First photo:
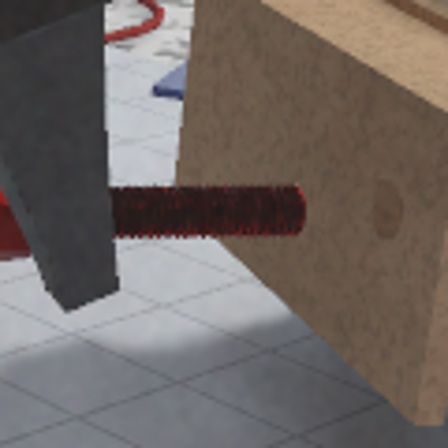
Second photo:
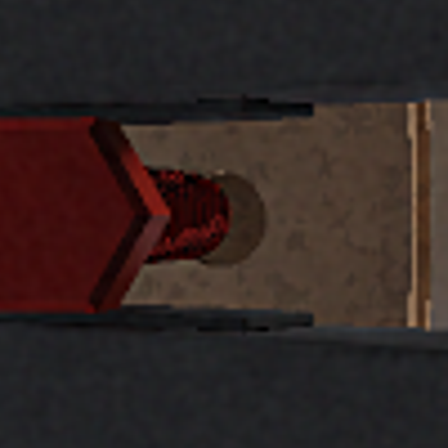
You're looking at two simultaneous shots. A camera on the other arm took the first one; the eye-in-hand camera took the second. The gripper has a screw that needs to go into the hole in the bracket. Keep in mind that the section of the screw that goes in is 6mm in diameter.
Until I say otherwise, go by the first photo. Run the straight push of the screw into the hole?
Yes. It's lined up and straight, so push it straight in.
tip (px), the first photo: x=295, y=210
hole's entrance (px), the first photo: x=386, y=210
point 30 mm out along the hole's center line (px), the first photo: x=134, y=213
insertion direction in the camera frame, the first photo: [0.98, 0.00, 0.21]
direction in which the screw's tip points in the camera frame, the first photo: [0.98, 0.00, 0.21]
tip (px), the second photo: x=190, y=215
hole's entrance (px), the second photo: x=219, y=219
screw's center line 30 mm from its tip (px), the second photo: x=74, y=215
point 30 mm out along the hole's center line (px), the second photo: x=124, y=220
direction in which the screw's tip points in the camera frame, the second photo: [0.43, 0.00, 0.90]
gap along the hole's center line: 11 mm
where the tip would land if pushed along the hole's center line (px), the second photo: x=219, y=215
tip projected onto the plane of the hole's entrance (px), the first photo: x=385, y=209
